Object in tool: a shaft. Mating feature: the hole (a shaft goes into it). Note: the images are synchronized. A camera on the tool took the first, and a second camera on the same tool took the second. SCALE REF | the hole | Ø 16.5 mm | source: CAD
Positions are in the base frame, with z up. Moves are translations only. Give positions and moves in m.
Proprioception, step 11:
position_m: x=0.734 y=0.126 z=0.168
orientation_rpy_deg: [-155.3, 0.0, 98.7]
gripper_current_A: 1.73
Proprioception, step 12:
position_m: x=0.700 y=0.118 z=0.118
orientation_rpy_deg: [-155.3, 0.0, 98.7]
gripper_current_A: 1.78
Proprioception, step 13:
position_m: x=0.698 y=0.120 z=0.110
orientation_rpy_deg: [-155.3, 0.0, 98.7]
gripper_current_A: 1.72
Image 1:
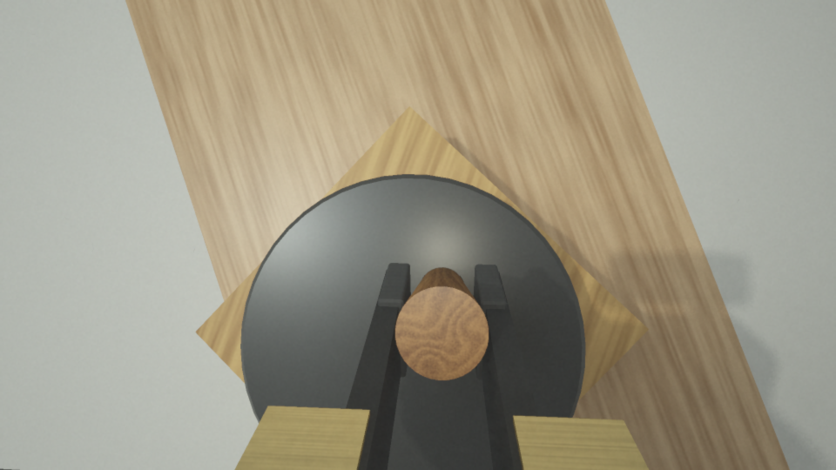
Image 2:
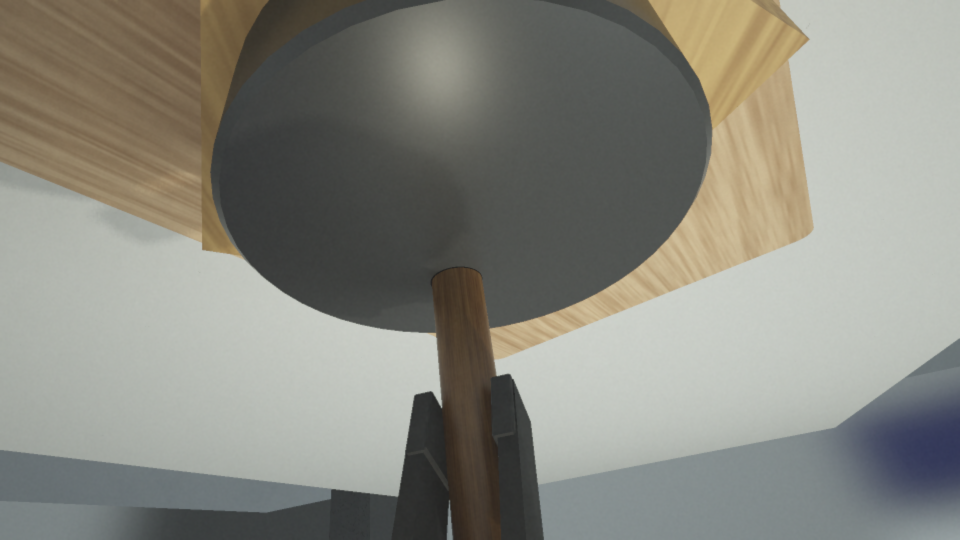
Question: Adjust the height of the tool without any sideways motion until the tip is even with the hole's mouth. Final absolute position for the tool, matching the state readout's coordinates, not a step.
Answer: x=0.698 y=0.120 z=0.110
